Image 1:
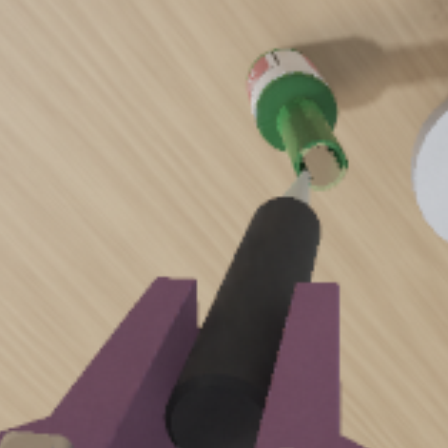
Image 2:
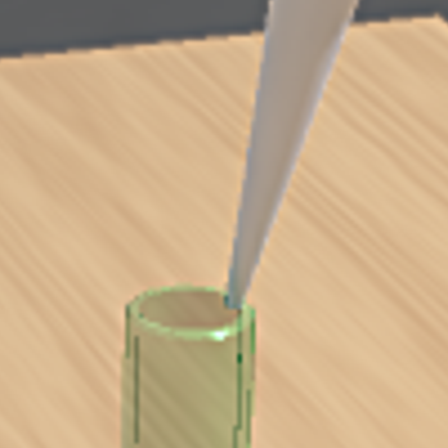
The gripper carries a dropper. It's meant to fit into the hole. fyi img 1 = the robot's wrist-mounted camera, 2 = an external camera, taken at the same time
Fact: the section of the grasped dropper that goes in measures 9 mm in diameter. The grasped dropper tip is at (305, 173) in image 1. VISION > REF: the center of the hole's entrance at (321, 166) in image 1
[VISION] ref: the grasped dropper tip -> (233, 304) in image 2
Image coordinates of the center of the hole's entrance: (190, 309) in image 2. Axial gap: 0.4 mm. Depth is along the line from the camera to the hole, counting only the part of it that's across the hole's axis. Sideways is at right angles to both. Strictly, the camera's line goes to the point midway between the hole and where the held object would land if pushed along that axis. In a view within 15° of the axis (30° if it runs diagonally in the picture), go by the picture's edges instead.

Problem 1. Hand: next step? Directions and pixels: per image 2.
Swing the dropper's rear end 11° to the left and 7° further from the camera, pivoting on its tip. Shift the dropper 4 mm to the left and 1 mm nearer to the camera. Then guide it straight in.
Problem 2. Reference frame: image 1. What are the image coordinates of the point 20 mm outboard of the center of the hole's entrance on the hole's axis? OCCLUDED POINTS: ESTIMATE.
(335, 195)
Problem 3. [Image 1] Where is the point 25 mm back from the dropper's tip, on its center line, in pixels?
(294, 206)
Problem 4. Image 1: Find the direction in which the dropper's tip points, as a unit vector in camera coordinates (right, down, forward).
[0.02, -0.37, 0.93]
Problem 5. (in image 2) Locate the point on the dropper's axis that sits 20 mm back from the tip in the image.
(281, 120)
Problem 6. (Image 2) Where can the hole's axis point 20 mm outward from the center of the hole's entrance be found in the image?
(195, 109)
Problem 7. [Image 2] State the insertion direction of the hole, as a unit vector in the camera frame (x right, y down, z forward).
[-0.05, 0.89, 0.45]
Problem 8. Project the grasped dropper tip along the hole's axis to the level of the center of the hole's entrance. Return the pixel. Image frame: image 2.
(233, 308)
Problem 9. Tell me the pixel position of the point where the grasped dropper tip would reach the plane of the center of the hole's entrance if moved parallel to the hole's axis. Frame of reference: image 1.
(304, 173)
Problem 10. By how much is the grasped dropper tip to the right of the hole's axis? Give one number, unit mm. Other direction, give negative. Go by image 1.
-4
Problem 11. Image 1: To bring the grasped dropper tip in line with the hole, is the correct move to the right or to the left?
Right
